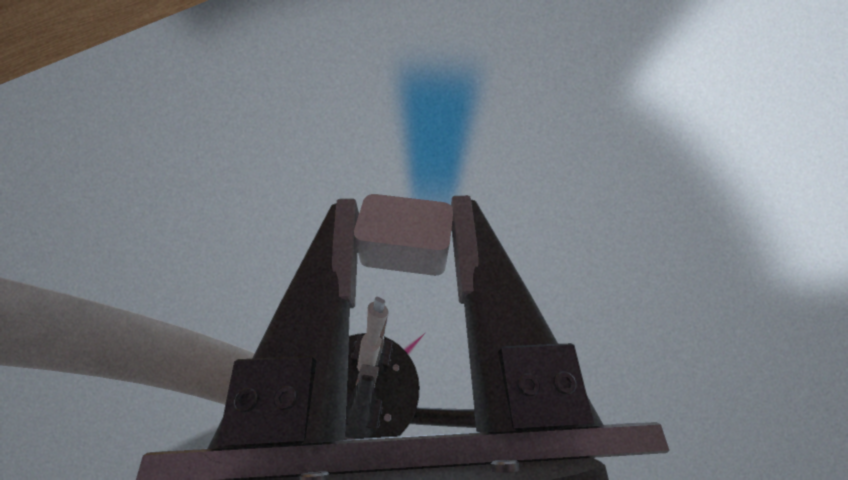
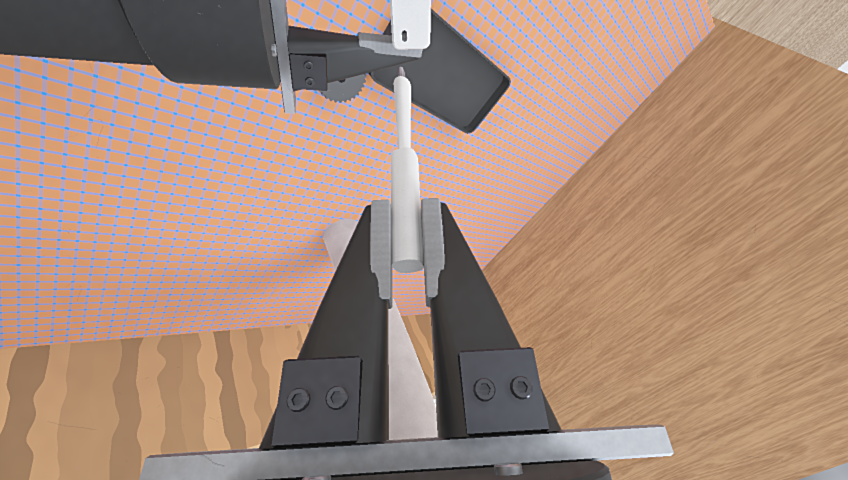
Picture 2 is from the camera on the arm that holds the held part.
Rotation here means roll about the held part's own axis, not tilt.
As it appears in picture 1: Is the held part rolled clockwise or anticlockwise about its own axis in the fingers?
Clockwise
